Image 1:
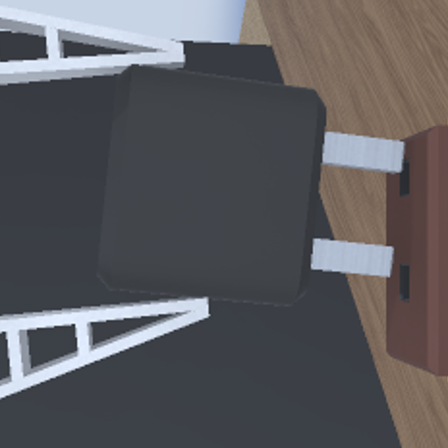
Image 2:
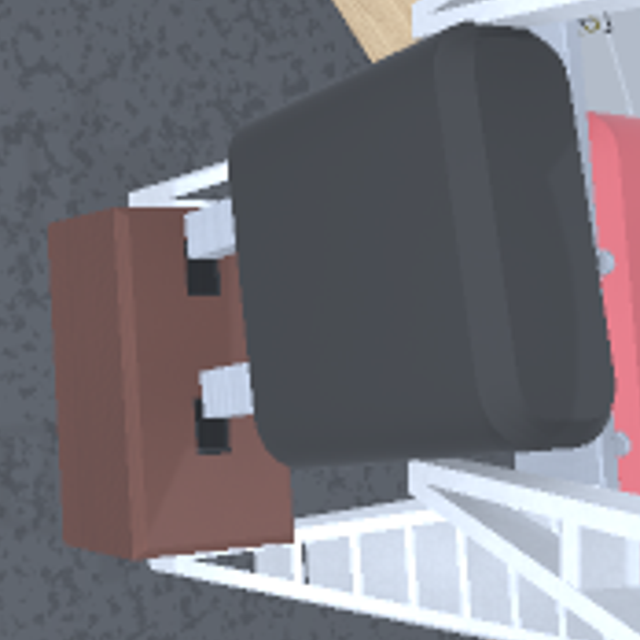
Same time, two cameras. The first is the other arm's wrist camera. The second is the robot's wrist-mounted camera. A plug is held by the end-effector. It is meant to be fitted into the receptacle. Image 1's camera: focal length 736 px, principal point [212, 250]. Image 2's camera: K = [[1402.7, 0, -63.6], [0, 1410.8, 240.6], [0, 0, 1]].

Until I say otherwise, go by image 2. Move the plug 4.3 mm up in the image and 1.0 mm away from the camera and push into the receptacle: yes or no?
No. That move goes the wrong way. Swing the plug's tail end 6° down in the image and 2° toward the camera, pivoting on its leading end. Shift the plug 4.3 mm down in the image and 1.0 mm away from the camera. Then slide it straight in.
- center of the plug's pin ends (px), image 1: [395, 209]
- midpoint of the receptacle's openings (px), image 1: [404, 230]
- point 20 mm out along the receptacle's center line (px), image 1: [311, 229]
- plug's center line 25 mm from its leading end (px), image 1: [280, 196]
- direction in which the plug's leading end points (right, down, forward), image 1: [0.98, 0.10, 0.15]
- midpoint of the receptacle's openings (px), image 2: [207, 346]
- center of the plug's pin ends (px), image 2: [204, 315]
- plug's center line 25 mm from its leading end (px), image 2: [318, 285]
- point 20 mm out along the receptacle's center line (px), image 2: [292, 342]
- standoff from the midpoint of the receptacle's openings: 1.6 mm
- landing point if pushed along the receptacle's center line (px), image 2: [198, 316]
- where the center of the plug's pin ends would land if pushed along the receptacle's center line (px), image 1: [402, 209]
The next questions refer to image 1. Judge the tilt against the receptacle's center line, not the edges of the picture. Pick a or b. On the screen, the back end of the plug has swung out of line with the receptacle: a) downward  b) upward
b
